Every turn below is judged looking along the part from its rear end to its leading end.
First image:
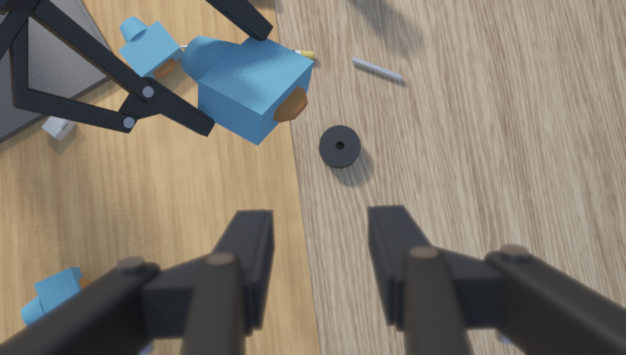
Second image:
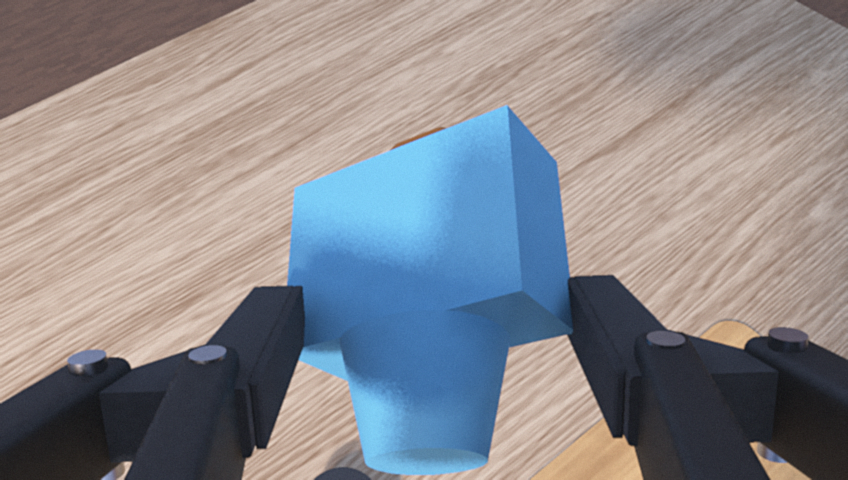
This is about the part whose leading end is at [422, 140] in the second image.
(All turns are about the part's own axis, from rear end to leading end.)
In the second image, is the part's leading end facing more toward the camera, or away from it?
Away

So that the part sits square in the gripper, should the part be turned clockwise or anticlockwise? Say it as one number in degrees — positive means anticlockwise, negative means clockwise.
-31
